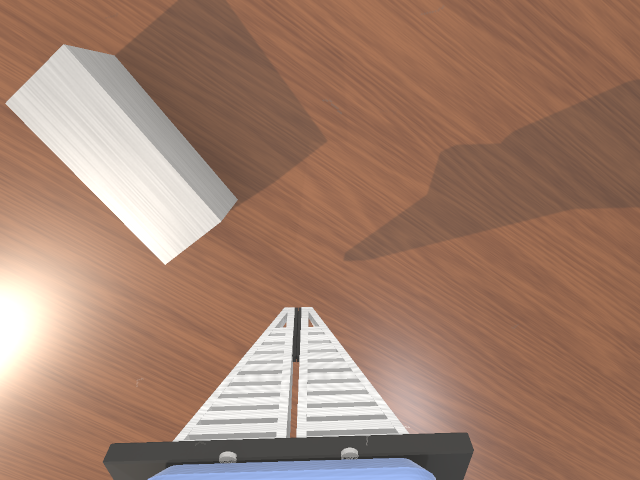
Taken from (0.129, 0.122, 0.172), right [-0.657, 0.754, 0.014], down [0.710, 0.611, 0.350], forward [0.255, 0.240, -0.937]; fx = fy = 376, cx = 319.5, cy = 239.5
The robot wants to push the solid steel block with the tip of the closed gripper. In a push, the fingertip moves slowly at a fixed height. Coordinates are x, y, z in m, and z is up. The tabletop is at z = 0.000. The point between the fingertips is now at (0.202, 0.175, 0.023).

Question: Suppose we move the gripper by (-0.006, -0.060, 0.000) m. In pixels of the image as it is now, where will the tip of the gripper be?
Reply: (196, 217)

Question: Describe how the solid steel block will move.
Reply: It slides along with almost no turn.
